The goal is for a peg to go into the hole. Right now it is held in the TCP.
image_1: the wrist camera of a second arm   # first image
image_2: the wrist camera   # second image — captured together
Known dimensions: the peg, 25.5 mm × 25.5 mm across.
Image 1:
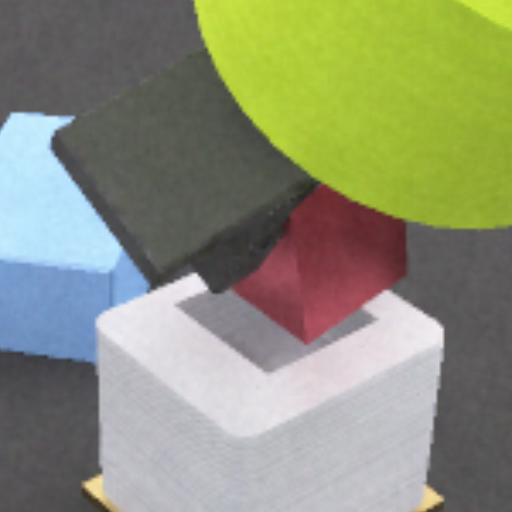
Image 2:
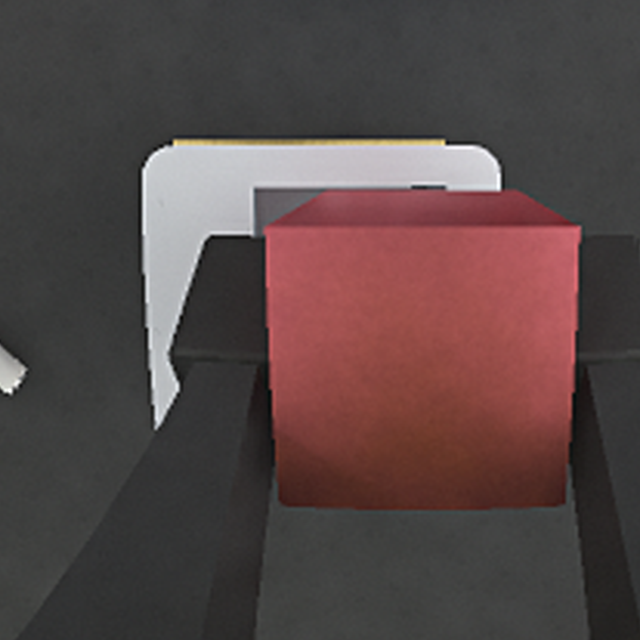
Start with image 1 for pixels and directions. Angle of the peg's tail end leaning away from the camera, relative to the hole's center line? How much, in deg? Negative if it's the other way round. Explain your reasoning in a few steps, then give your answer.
Leading end at (311, 276)
10 mm back along its center line: (307, 236)
If it were straight, that would be at (314, 231)
The difference has a component of 4.6 px toward the camera
At about 2.89 px/mm, that's 4.6 / 2.89 = 1.6 mm
Its tail end leans asin(1.6 / 10) = 9° that way, so its leading end points away from the camera
Final answer: -9
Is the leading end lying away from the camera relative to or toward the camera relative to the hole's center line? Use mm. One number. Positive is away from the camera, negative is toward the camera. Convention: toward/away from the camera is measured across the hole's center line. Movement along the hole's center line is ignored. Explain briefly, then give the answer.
Image 1: leading end at (311, 276), hole at (276, 312)
Image 2: leading end at (422, 282), hole at (352, 283)
Let g be the gap along the axis, d the offset away from image 1's camera, and s the offset to the right in image 1
s ≈ 6.3 mm
In image 1 it looks 6.9 mm out along the axis: 0.82 g + 0.57 d - 0.01 s = 6.9
In image 2 it looks 8.2 mm across the axis (right is positive): 0.95 d + 0.3 s = 8.2
Solving: g = 3.9 mm, d = 6.6 mm
Final answer: 6.6
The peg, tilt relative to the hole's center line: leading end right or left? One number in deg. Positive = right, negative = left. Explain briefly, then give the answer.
Leading end at (311, 276)
10 mm back along its center line: (307, 236)
If it were straight, that would be at (314, 231)
The difference has a component of 7.0 px left
At about 5.46 px/mm, that's 7.0 / 5.46 = 1.3 mm
Its tail end leans asin(1.3 / 10) = 7° that way, so its leading end points right
Final answer: 7
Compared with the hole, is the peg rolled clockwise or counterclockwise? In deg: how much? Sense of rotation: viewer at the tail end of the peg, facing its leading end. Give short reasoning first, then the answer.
Across its leading end, its midline runs from (260, 311) to (361, 243)
Matched to the hole, that would run from (260, 311) to (361, 243)
So it's rolled about 0°
Final answer: 0°
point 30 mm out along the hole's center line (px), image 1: (282, 171)
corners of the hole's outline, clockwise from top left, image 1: (173, 304), (283, 256), (380, 319), (267, 374)
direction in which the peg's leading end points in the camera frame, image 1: [0.13, 0.76, 0.64]
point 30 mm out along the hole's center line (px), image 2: (385, 337)
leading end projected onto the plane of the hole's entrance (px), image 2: (416, 277)
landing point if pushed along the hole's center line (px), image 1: (310, 293)
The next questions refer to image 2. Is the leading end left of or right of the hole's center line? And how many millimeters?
right, 9.1 mm
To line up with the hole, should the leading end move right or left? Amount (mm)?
left, 9.1 mm
